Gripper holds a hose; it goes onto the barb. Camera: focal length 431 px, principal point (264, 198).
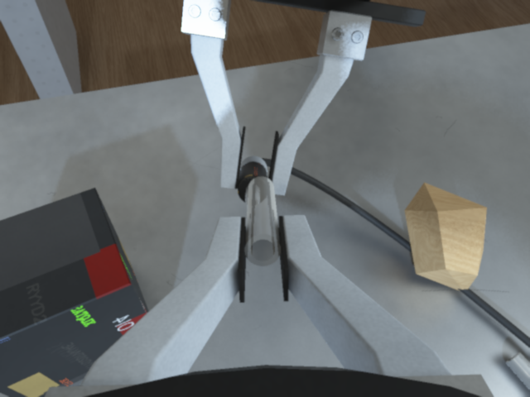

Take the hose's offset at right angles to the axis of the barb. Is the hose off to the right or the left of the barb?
It's off to the right.
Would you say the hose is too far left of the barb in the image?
No
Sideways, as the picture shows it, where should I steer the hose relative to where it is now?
Further left
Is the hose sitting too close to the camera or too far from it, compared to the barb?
Too close
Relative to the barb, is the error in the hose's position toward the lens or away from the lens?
Toward the lens
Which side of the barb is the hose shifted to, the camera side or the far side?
The camera side, 9.8 mm.
